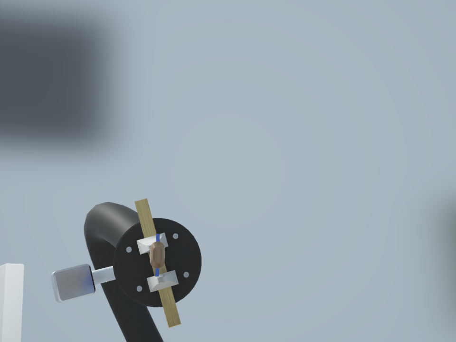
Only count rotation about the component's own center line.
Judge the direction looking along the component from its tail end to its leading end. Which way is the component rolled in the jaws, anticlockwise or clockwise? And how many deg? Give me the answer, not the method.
Anticlockwise, 16°
